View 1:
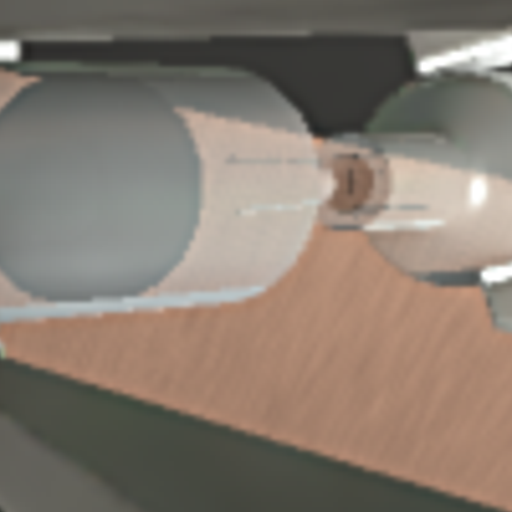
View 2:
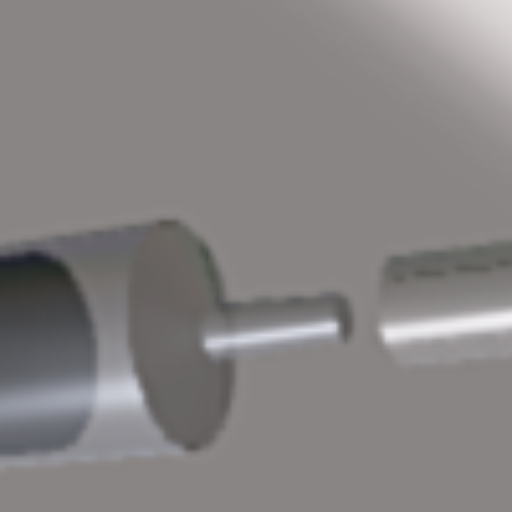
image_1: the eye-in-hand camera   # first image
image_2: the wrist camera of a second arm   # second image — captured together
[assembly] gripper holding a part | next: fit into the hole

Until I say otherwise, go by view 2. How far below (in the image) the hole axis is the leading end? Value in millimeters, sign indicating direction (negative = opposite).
0.0
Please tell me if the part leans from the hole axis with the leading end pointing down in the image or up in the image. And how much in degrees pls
0 degrees
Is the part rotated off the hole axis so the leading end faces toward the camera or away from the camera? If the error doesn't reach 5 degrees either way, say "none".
none
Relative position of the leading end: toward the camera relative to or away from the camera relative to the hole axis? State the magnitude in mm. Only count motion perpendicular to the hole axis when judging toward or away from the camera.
0.0 mm
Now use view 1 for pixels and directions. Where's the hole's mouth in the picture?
(345, 182)
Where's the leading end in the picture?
(314, 183)
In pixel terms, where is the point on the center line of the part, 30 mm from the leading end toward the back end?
(103, 188)
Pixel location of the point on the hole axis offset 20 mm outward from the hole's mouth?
(214, 186)
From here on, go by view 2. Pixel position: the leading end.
(344, 316)
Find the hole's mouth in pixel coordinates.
(399, 310)
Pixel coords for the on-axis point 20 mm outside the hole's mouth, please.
(187, 335)
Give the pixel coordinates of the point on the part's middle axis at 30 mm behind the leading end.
(42, 352)
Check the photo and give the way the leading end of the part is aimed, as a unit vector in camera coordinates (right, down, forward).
[0.89, -0.07, -0.45]
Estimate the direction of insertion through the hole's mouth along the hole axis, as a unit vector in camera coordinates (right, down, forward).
[0.89, -0.07, -0.46]
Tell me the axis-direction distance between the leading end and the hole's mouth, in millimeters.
5.0 mm
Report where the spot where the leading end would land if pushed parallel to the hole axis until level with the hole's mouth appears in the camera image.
(399, 310)
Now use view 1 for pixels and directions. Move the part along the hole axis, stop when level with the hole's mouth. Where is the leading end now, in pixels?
(345, 182)
